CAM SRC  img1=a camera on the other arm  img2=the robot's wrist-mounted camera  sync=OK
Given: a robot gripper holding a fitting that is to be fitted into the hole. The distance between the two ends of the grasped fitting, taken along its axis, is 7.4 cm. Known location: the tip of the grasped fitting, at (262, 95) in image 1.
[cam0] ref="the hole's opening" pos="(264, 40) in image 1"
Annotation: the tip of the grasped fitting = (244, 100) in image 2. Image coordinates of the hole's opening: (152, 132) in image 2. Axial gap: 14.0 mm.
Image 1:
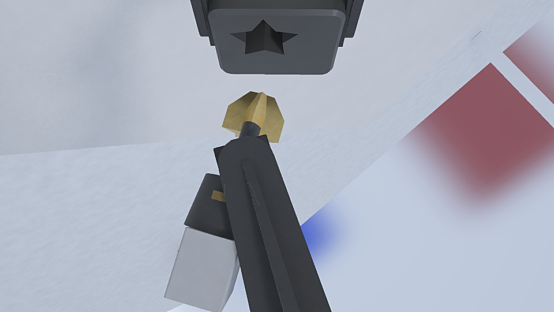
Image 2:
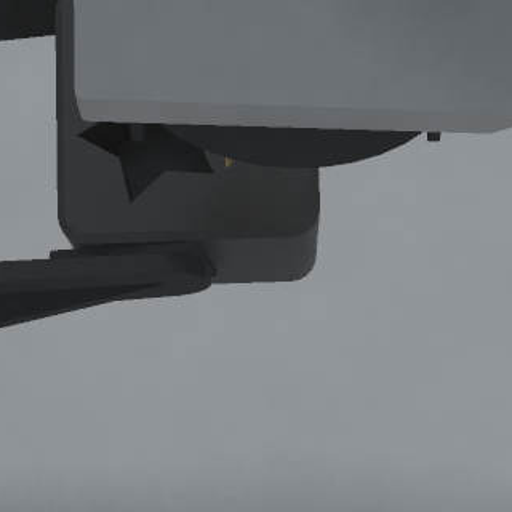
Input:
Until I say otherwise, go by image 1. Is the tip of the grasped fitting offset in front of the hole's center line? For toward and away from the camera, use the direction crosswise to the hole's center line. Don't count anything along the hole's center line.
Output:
No
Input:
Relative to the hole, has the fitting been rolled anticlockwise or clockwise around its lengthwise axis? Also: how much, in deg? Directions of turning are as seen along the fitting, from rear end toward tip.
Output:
Clockwise, 2 deg
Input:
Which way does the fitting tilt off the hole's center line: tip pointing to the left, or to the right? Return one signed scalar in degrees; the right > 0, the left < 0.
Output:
15
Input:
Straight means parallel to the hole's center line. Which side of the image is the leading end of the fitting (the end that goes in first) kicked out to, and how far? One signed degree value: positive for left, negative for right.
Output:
-15°
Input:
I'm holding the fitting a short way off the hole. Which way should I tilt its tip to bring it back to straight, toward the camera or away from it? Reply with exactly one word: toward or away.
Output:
away
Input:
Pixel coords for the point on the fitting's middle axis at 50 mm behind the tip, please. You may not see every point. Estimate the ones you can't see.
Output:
(223, 226)
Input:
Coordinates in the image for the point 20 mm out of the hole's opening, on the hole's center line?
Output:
(263, 92)
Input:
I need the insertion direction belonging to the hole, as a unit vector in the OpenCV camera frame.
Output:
[0.01, -0.96, 0.30]
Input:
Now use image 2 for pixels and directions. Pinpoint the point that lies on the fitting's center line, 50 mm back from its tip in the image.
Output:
(290, 50)
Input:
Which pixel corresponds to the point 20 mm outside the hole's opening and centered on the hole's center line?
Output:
(137, 85)
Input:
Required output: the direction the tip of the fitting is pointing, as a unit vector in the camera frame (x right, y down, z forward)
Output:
[-0.14, -0.14, 0.98]
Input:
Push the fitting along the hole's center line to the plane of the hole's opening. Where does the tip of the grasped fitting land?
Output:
(247, 133)
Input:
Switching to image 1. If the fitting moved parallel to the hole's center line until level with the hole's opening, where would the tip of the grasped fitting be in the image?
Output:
(263, 62)
